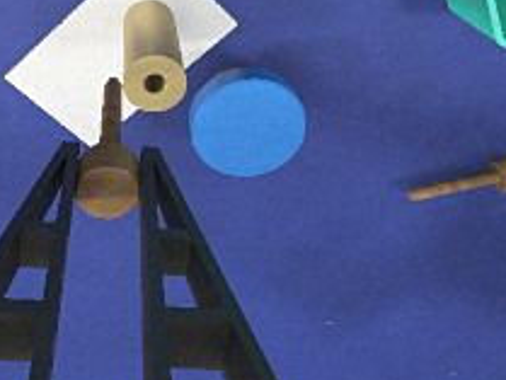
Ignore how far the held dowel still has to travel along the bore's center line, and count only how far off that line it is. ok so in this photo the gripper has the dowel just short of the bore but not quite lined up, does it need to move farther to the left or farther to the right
farther to the right
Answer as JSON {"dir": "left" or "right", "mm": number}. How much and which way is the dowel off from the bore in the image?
{"dir": "left", "mm": 13}
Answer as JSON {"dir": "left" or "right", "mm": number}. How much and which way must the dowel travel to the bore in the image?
{"dir": "right", "mm": 13}
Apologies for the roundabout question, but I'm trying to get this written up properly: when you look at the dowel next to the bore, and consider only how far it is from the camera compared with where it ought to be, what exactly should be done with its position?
Move it farther from the camera
